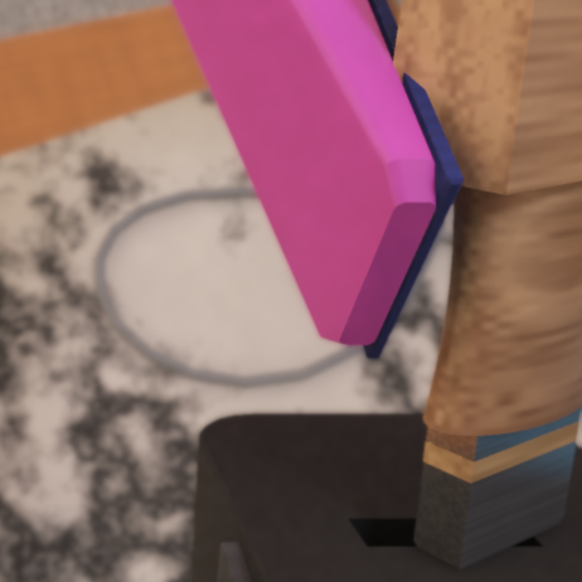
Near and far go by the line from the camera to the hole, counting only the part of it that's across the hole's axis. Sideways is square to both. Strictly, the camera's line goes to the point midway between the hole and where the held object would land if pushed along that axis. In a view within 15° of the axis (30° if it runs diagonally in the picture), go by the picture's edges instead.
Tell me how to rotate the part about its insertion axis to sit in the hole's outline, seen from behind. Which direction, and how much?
Clockwise, 31.5 degrees

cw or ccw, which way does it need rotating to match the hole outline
cw

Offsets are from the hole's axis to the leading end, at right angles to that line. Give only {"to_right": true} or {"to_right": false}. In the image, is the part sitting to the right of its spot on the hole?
{"to_right": true}

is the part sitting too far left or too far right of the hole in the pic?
too far right
